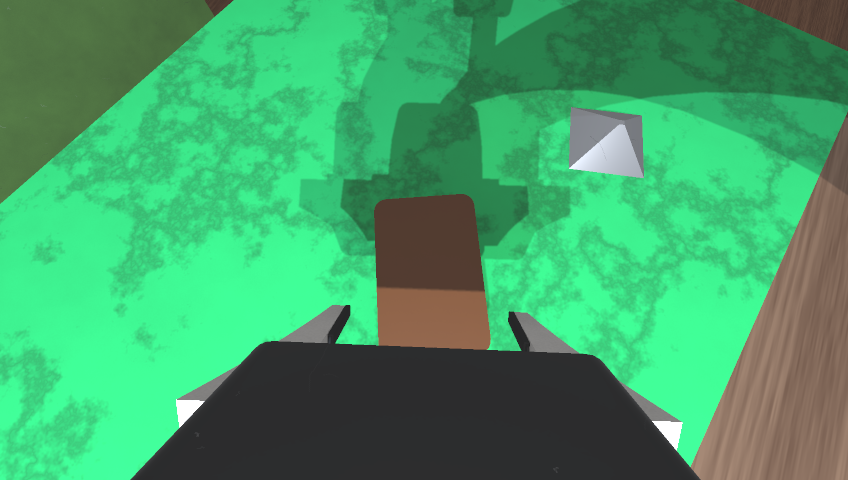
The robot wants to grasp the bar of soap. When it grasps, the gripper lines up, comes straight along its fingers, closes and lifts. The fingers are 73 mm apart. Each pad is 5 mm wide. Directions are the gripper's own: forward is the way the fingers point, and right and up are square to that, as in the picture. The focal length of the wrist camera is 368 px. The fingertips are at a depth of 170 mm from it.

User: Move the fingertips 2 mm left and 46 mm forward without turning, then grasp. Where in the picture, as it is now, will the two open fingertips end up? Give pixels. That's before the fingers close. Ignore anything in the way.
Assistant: (364, 278) and (489, 283)

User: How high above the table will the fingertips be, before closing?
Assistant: 18 mm

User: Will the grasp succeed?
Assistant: Yes.

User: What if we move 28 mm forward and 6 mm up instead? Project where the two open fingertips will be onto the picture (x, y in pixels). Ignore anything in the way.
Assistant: (362, 278) and (498, 283)

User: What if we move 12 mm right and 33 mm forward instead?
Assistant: (386, 287) and (519, 292)

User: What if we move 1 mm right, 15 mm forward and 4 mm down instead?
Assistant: (358, 306) and (503, 311)

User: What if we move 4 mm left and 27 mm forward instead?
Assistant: (353, 289) and (489, 294)
